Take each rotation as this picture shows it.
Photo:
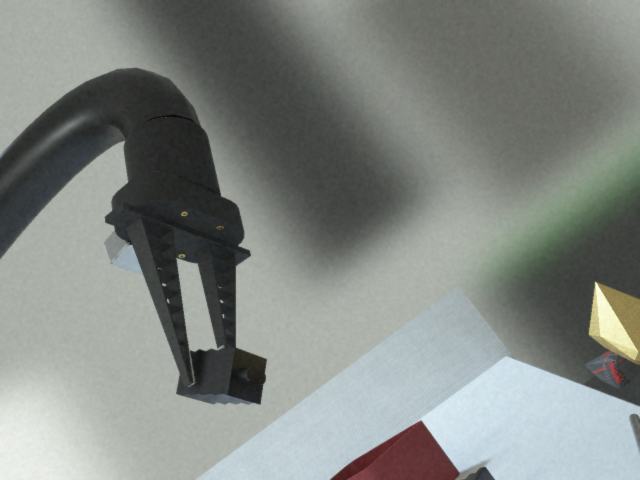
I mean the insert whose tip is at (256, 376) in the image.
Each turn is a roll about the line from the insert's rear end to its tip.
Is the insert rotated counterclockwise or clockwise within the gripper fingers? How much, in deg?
clockwise, 4.9 degrees
